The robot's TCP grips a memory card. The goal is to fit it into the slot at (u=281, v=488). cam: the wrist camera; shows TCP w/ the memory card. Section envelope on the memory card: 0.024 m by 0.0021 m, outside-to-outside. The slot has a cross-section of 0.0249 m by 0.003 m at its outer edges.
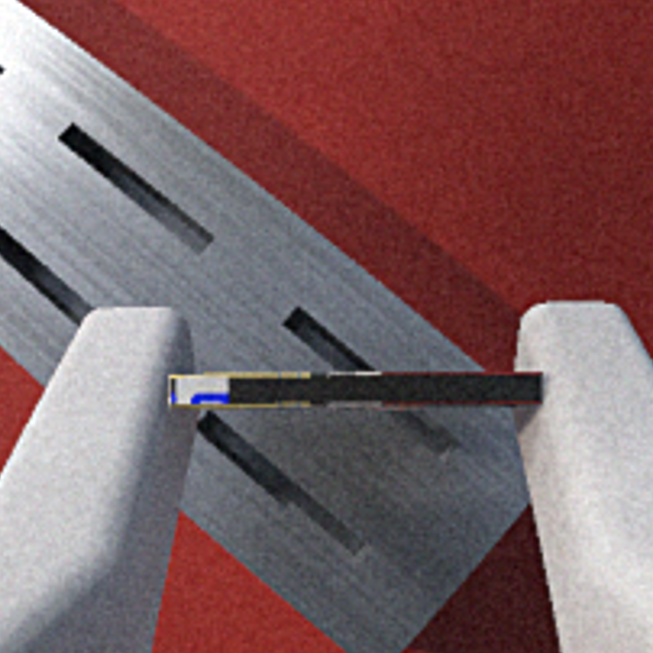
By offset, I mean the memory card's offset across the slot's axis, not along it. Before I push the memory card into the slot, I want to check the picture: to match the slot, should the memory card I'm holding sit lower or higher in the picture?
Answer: lower
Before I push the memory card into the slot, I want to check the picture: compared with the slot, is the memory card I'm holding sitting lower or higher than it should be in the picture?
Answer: higher
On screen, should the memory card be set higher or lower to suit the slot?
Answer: lower
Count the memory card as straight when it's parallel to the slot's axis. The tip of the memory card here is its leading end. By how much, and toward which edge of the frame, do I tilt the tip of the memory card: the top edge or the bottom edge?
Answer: 3° toward the bottom edge
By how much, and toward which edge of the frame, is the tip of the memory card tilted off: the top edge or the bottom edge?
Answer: 3° toward the top edge
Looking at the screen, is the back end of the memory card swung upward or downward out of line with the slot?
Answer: downward
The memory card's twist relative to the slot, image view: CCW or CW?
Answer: CCW
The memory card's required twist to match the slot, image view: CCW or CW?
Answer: CW
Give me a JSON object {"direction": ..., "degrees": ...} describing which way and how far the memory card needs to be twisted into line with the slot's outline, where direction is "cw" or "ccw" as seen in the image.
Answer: {"direction": "cw", "degrees": 41}
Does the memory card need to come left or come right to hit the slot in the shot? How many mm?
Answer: Left, 8.4 mm
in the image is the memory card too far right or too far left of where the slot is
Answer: too far right
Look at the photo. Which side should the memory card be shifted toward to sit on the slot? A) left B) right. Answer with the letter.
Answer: A
